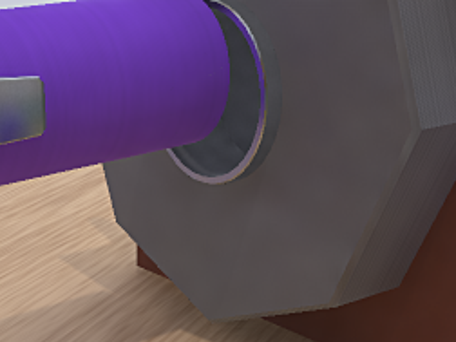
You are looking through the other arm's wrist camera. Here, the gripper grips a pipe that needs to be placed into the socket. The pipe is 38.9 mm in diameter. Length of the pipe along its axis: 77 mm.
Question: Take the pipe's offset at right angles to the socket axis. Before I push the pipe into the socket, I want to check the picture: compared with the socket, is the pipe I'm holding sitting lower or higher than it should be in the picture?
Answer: higher

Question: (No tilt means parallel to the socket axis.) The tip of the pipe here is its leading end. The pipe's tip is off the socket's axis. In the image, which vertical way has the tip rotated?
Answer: Up

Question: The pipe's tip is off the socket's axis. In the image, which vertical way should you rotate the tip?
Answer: Down

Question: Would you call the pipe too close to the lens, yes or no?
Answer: No

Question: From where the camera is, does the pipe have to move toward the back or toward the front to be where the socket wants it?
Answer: front

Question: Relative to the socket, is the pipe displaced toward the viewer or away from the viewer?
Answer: Away from the viewer
